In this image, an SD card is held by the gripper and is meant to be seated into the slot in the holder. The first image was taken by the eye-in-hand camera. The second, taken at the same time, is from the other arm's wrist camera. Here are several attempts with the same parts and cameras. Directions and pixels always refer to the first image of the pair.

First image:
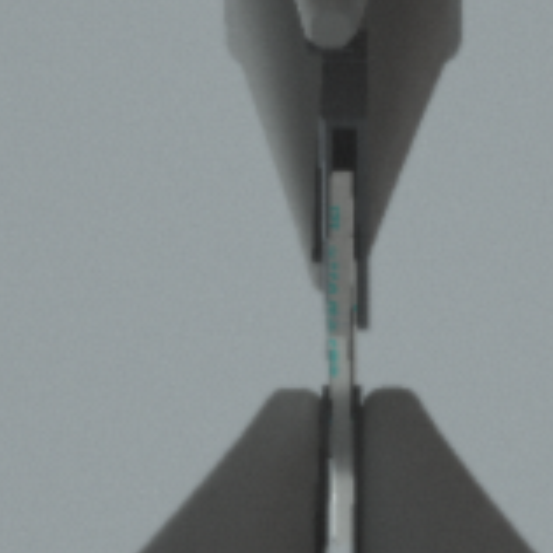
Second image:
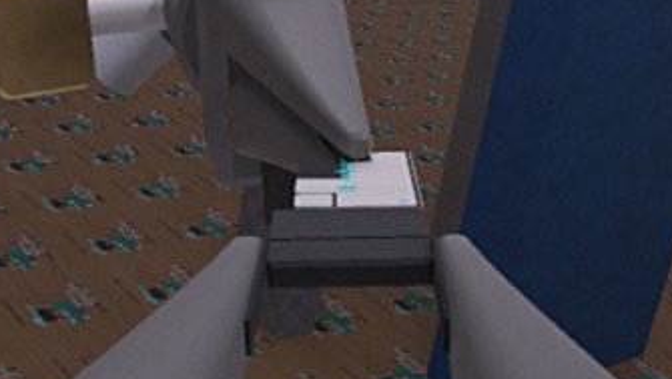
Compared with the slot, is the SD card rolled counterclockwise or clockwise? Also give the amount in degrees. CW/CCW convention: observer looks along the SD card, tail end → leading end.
1 degree counterclockwise
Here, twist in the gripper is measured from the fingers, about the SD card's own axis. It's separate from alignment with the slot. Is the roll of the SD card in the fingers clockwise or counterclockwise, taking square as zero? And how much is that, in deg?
1 degree counterclockwise

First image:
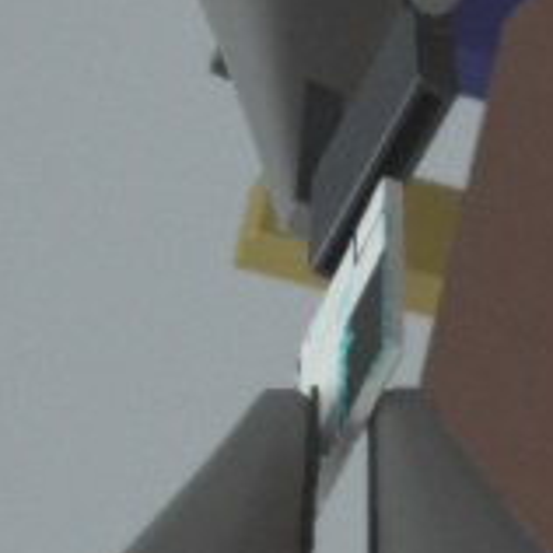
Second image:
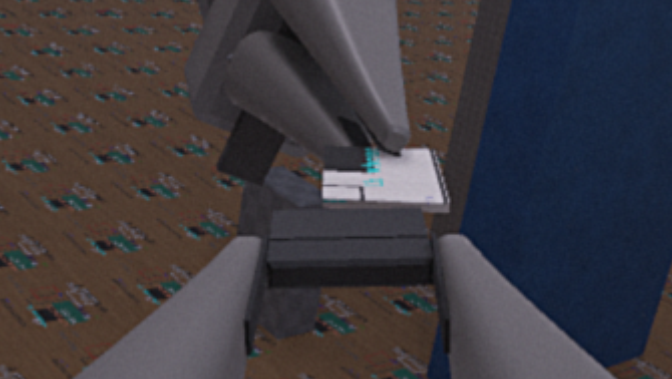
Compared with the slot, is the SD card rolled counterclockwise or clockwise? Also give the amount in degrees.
4 degrees counterclockwise
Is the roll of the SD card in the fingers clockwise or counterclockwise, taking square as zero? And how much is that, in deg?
23 degrees clockwise

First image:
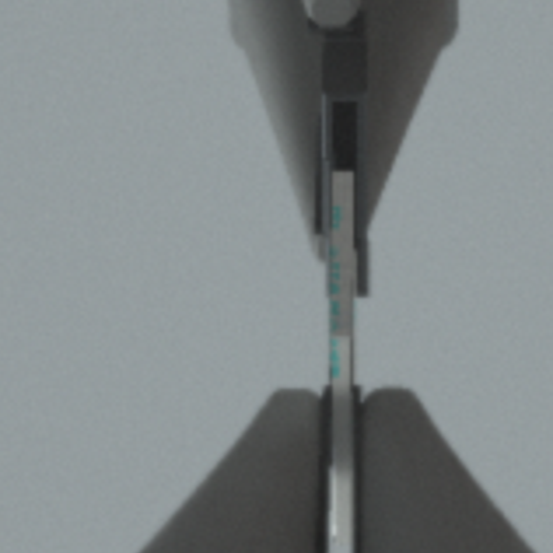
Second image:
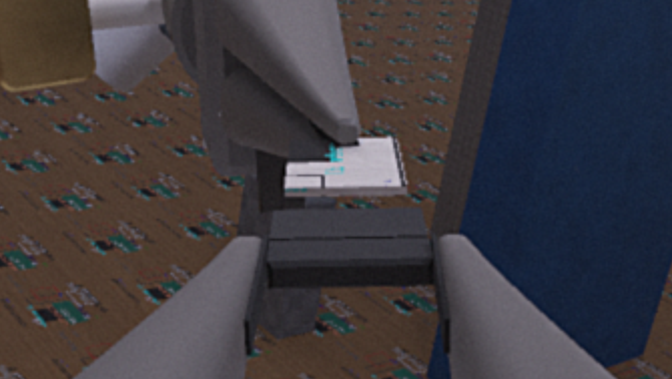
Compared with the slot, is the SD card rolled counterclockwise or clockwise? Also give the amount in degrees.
0 degrees
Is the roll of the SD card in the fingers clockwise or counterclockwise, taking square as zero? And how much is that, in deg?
0 degrees

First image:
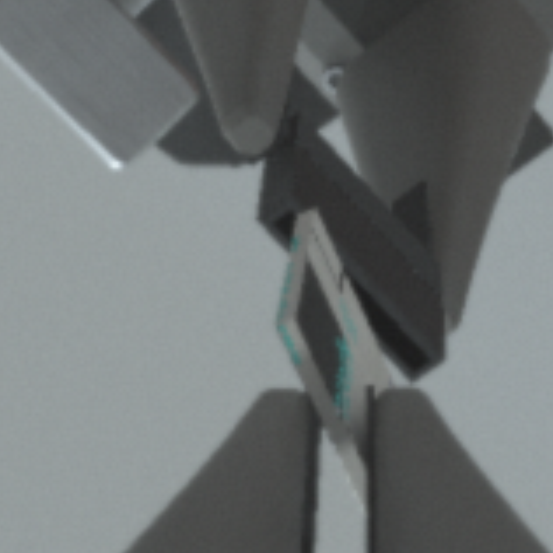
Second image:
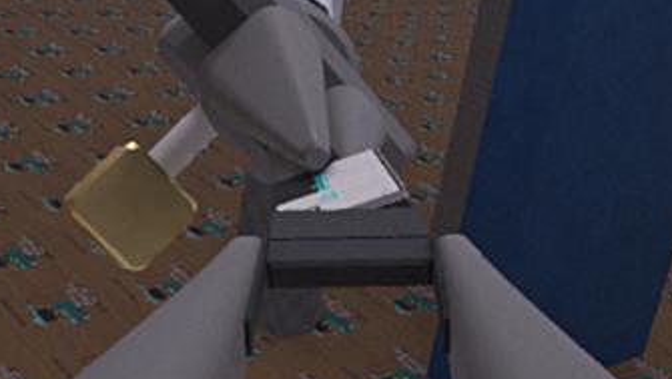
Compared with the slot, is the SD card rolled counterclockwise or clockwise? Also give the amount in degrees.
16 degrees clockwise
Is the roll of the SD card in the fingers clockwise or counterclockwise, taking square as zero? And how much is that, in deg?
22 degrees counterclockwise
